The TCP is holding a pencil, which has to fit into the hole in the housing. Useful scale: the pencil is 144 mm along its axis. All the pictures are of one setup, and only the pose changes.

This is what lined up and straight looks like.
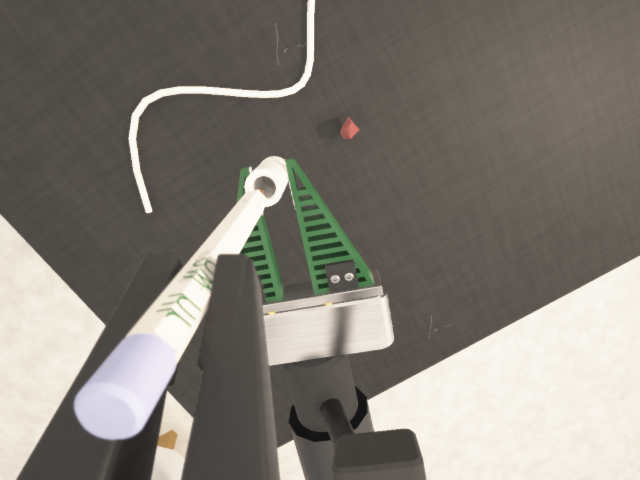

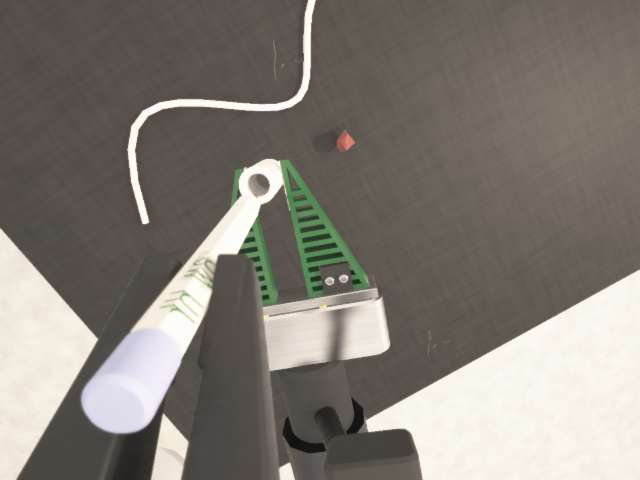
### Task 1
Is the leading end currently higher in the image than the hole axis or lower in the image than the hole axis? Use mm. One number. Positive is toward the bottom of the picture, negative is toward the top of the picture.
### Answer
3.8
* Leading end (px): [256, 194]
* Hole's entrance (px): [257, 185]
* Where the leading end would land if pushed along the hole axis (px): [257, 193]
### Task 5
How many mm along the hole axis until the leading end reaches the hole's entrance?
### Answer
Unclear from nearly end-on: roughly 0 to 19 mm. A look from the side would settle it.

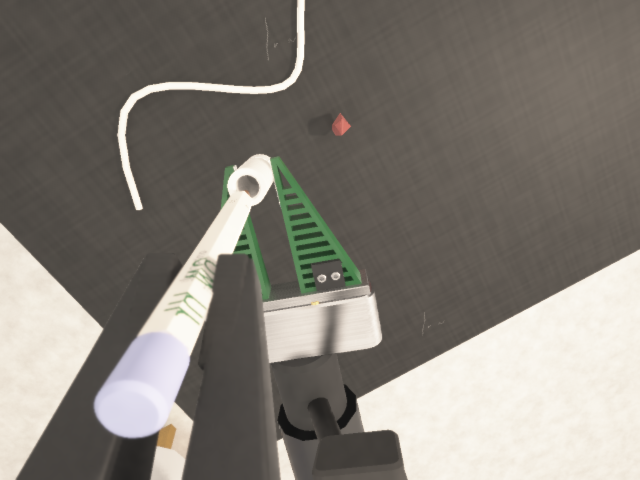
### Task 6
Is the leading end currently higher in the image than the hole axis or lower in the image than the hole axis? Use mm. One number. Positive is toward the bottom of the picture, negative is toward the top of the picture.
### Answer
1.5
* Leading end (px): [247, 190]
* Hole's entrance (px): [246, 187]
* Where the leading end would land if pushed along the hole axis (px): [247, 190]
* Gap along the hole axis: 0.2 mm
